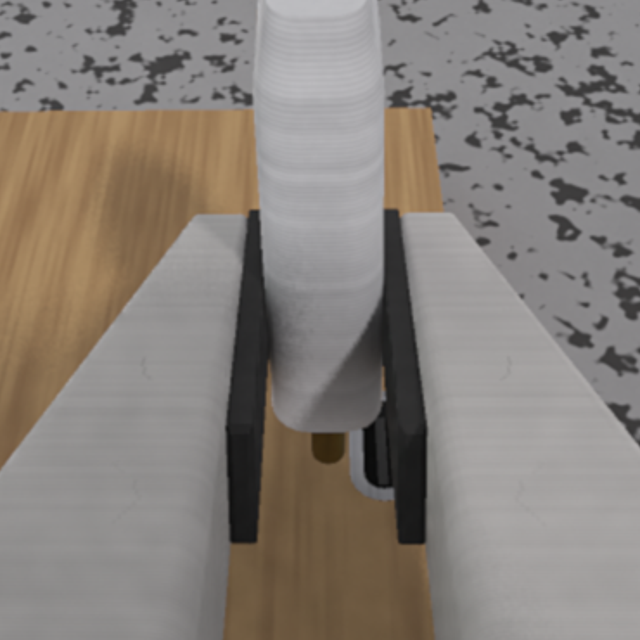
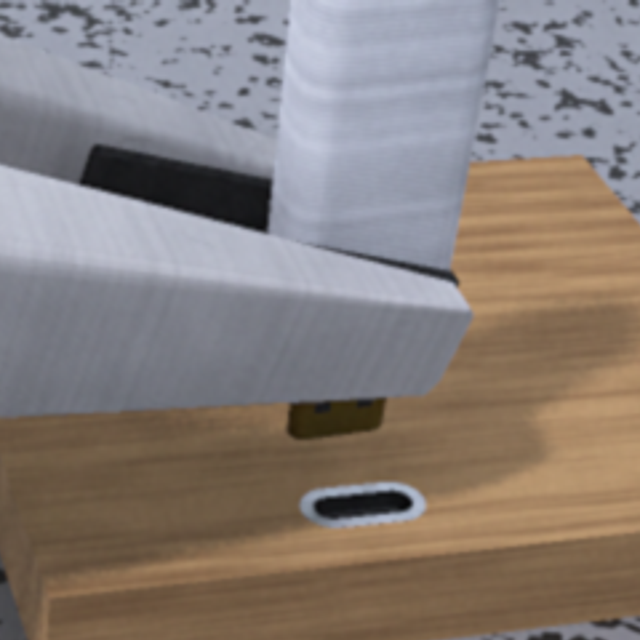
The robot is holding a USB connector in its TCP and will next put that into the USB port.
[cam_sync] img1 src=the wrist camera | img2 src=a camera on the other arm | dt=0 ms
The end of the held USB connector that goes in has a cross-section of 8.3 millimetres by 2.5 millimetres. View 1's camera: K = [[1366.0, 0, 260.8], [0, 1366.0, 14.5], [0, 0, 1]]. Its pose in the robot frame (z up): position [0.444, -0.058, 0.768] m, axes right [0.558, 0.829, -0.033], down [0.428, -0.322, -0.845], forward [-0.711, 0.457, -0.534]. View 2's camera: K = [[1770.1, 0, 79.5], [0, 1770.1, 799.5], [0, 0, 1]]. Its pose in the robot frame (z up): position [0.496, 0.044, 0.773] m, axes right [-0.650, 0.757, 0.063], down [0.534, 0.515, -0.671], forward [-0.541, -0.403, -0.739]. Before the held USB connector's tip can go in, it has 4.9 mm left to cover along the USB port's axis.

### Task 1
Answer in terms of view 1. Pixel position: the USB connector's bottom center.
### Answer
x=327, y=420

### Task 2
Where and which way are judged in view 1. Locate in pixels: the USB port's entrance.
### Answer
x=381, y=443

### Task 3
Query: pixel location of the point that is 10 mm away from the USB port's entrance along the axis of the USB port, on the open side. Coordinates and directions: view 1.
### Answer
x=383, y=354

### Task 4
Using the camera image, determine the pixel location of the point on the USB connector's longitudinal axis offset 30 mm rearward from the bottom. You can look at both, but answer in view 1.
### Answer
x=319, y=119

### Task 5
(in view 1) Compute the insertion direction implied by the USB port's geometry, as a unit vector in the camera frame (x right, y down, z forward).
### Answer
[0.03, 0.84, 0.53]

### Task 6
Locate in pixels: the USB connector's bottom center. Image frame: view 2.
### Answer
x=334, y=428

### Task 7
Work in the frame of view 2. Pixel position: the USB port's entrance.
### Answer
x=363, y=505

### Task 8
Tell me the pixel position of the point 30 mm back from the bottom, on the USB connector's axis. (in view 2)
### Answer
x=384, y=80

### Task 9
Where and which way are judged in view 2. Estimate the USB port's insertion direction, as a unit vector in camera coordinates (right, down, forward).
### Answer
[-0.06, 0.67, 0.74]

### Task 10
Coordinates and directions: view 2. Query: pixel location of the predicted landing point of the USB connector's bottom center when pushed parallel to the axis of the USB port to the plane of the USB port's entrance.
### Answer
x=324, y=476

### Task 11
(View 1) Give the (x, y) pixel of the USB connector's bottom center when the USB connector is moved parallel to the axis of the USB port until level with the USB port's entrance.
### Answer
x=328, y=463

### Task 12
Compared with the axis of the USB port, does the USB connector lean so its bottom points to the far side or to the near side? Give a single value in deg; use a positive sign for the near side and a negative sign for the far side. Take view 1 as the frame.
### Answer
-3

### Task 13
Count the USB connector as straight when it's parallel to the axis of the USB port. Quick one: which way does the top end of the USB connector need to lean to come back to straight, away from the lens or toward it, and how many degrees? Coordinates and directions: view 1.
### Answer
Away from the lens, 3°

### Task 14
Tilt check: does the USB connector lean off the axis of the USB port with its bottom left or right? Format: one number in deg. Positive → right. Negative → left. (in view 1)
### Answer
0

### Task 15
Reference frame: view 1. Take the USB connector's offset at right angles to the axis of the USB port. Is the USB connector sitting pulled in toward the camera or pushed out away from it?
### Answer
Pulled in toward the camera, 2.1 mm.

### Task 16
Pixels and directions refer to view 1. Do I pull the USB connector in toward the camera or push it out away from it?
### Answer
Push it out away from the camera, 2.1 mm.

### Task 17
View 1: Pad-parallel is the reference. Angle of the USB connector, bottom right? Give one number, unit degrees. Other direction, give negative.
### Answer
1
